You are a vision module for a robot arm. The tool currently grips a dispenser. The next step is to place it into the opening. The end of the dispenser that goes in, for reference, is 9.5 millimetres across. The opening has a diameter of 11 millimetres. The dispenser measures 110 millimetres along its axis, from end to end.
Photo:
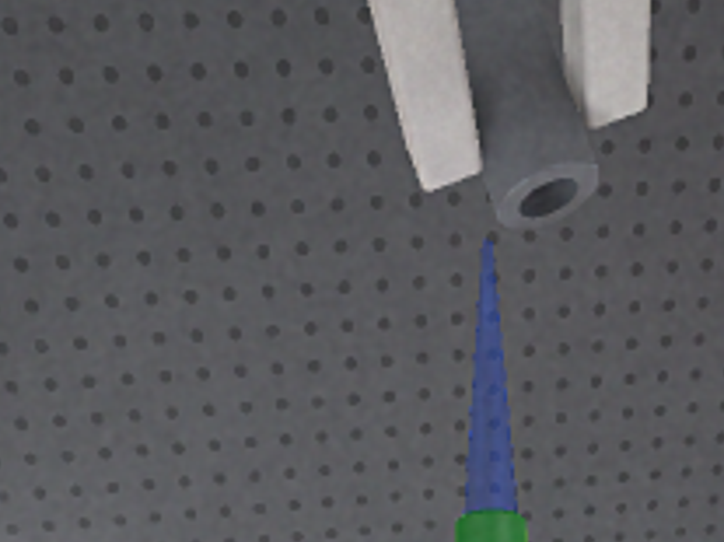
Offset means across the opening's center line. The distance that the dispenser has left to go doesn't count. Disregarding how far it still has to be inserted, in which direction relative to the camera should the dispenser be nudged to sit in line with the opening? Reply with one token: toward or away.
toward
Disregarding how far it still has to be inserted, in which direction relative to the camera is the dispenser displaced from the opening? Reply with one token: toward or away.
away
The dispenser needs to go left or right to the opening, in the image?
Right
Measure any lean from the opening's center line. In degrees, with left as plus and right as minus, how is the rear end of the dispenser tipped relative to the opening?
+17°
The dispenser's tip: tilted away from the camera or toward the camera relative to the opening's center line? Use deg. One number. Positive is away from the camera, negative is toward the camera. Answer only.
+8
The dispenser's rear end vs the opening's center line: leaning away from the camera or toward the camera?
Toward
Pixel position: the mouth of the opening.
(549, 198)
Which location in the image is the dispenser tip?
(487, 242)
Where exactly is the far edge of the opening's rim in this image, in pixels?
(552, 212)
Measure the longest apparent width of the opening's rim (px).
65 px
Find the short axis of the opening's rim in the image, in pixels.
29 px
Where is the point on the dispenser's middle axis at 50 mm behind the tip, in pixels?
(490, 508)
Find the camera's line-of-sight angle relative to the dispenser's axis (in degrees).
59 degrees
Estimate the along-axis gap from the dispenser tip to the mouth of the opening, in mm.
0.5 mm
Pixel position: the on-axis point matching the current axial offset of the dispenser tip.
(549, 200)
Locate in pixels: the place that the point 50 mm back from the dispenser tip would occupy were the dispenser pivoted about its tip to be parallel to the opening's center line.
(578, 498)
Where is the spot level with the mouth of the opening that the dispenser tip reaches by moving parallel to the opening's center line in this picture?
(486, 240)
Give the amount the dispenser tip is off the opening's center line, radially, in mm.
13.5 mm
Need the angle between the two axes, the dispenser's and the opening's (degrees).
19 degrees
